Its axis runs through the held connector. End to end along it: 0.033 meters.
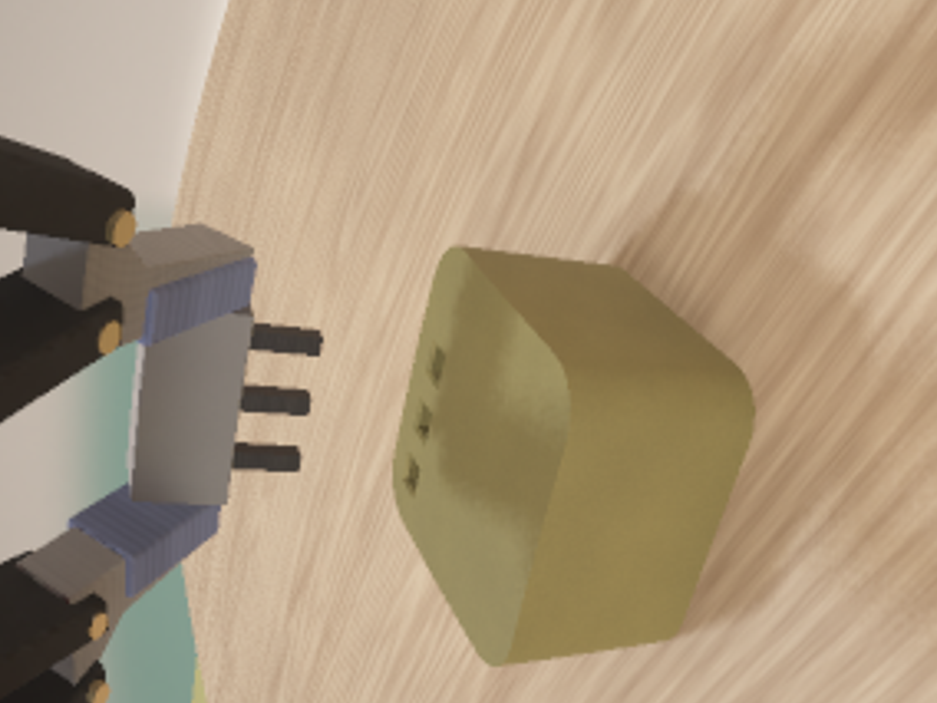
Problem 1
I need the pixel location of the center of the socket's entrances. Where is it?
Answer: (422, 421)
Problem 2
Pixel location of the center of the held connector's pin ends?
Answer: (308, 402)
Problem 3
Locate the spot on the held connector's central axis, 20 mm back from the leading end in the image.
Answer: (204, 394)
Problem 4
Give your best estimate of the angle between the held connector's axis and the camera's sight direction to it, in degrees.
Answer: 75
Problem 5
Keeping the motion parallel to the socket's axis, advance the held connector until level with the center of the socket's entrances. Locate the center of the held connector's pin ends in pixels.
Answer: (414, 406)
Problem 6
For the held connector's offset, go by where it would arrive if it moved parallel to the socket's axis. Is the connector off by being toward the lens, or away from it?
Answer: Away from the lens, 4.5 mm.
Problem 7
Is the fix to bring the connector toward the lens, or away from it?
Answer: Toward the lens, 4.5 mm.
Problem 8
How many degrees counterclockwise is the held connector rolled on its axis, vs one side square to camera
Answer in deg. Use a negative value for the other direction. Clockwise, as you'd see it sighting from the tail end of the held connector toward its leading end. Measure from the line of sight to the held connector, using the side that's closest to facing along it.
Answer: -28
